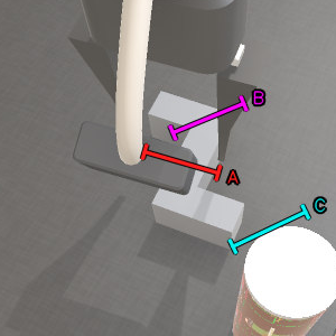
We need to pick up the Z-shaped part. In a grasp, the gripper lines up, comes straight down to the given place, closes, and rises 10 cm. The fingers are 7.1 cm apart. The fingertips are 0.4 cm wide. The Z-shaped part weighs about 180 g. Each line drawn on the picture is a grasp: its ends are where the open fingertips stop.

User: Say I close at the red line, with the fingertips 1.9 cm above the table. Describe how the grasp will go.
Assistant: It's held firmly, and lifts cleanly.
